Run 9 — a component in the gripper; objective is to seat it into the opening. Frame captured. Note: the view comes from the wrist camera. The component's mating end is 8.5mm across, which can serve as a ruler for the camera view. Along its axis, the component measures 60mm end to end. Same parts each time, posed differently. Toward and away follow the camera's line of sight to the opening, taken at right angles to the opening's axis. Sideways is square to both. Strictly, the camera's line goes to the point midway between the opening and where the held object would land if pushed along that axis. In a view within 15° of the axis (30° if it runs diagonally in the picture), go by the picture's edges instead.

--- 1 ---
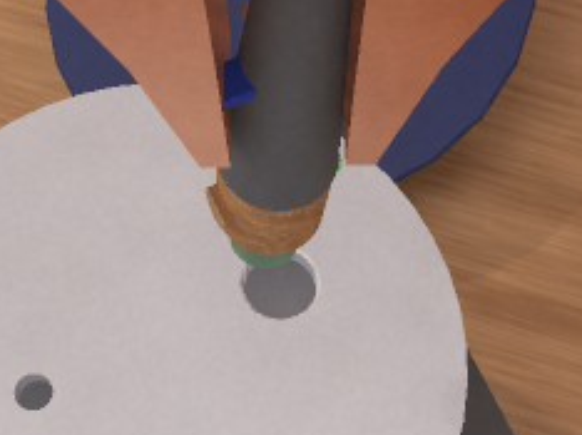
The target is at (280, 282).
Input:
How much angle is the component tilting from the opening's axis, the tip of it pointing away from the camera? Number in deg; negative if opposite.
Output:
0

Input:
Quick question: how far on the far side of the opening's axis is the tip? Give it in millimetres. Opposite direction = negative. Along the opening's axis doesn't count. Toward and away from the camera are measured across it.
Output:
1
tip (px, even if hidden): (264, 236)
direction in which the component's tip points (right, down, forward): [-0.07, 0.25, 0.97]

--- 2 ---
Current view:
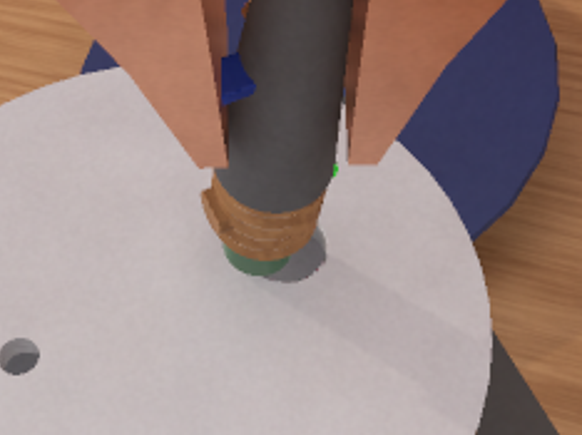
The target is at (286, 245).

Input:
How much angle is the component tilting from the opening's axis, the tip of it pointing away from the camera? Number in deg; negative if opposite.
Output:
10

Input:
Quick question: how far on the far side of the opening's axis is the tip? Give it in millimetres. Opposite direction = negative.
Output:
0
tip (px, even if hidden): (257, 244)
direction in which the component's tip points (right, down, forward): [-0.09, 0.28, 0.96]

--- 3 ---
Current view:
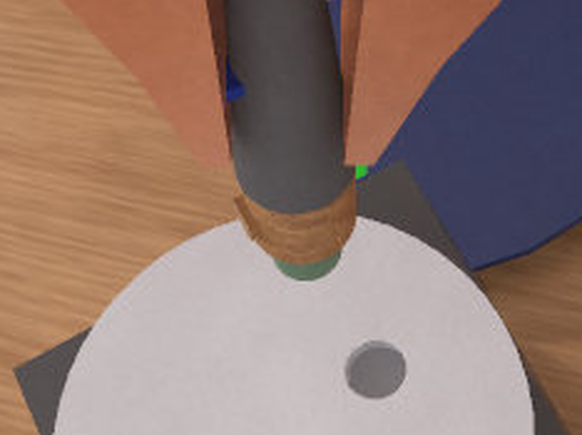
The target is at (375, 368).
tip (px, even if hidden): (306, 249)
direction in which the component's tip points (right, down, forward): [0.07, 0.30, 0.95]

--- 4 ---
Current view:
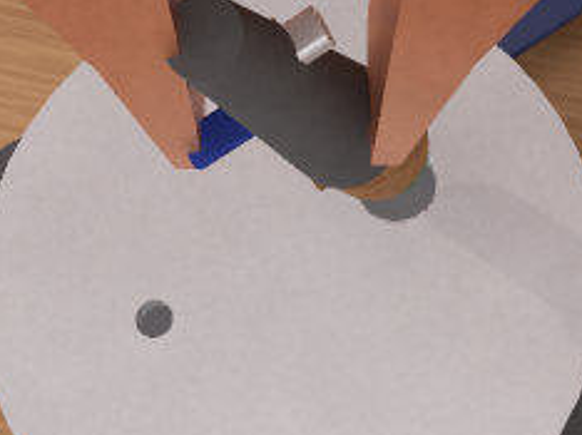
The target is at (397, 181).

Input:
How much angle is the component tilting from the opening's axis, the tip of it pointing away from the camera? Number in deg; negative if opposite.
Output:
9

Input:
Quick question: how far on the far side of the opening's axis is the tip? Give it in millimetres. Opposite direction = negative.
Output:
2
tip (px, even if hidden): (394, 158)
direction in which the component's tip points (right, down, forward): [0.32, -0.04, 0.95]

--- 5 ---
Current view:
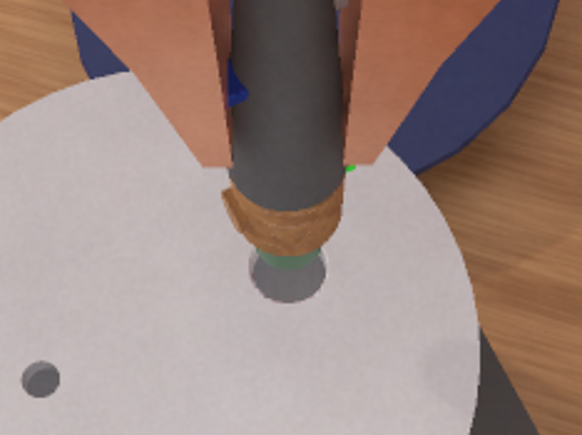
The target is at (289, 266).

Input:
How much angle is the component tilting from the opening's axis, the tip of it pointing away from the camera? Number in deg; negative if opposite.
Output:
0

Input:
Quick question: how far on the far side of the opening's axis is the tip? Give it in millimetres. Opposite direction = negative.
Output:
0
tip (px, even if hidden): (288, 238)
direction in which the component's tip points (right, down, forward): [0.01, 0.26, 0.97]

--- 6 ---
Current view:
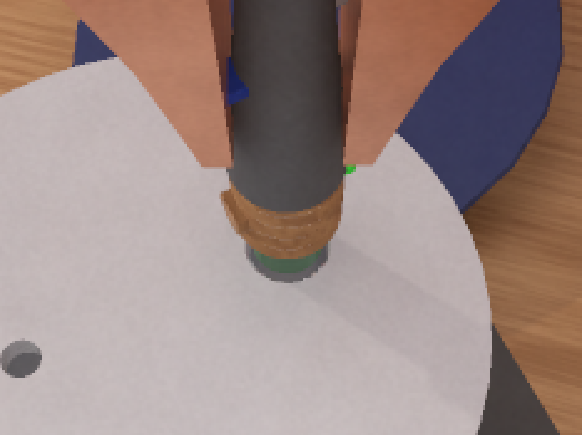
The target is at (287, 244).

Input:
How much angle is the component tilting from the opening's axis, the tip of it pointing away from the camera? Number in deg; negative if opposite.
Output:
6

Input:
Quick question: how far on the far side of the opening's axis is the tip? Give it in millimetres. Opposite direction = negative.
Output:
0
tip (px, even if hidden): (287, 242)
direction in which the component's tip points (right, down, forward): [0.01, 0.27, 0.96]

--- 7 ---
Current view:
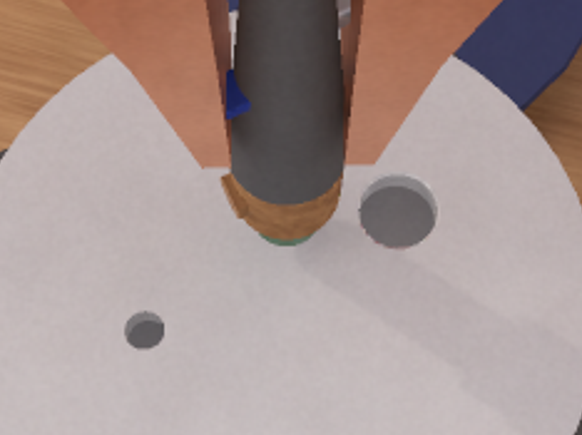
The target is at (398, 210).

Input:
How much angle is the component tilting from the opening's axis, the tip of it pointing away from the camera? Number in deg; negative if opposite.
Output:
6

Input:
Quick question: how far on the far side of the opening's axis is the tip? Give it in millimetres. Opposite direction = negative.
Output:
-3
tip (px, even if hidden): (286, 213)
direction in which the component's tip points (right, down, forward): [0.00, 0.16, 0.99]

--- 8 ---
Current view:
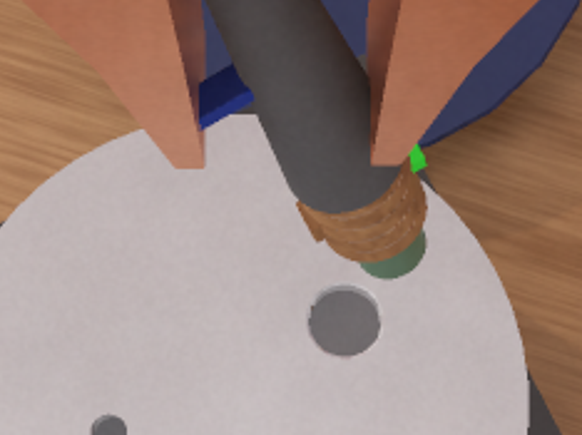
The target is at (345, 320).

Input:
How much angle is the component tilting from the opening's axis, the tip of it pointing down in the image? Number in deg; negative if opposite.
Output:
10

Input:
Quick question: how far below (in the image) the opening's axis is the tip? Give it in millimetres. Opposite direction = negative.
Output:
-5
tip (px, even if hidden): (391, 247)
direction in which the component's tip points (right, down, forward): [0.30, 0.30, 0.90]
